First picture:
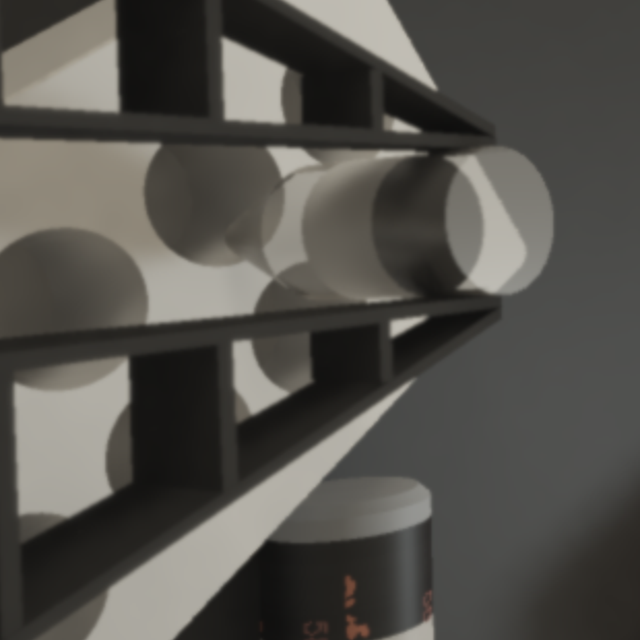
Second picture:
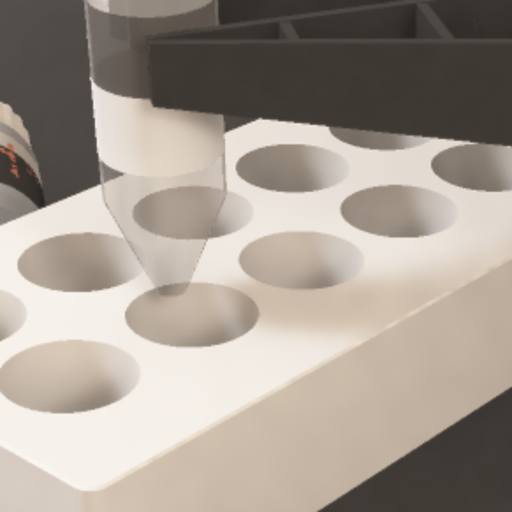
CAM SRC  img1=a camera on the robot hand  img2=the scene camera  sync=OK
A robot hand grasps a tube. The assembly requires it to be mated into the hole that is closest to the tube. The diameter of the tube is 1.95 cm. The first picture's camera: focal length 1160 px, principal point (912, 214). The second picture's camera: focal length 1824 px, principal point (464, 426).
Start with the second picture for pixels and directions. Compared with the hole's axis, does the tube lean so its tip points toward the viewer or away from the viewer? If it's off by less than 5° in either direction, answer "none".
none

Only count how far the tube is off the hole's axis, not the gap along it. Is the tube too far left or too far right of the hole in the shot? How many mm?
Left, 3.2 mm

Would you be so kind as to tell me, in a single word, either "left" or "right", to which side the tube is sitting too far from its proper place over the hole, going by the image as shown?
left

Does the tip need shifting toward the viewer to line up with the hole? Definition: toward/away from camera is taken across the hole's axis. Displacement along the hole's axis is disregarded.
Yes

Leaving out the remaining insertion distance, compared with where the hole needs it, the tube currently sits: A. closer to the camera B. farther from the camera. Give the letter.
B

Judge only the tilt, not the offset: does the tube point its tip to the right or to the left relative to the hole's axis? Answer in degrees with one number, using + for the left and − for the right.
-1

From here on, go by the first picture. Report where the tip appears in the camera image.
(240, 237)

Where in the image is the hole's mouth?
(218, 194)

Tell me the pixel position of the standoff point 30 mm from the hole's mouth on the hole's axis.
(360, 187)

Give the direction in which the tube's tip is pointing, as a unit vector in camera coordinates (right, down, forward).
[-0.91, 0.05, 0.40]

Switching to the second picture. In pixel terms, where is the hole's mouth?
(192, 313)

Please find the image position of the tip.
(171, 289)

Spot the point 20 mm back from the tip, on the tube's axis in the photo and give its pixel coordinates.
(163, 179)

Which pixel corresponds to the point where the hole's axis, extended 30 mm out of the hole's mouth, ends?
(186, 142)

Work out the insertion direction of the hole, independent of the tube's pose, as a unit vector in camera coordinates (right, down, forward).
[-0.05, 0.84, 0.54]

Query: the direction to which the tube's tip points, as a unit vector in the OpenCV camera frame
[-0.03, 0.82, 0.57]

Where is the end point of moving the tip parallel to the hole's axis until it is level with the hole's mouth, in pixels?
(171, 296)

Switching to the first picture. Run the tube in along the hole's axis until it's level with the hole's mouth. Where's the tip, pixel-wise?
(234, 237)
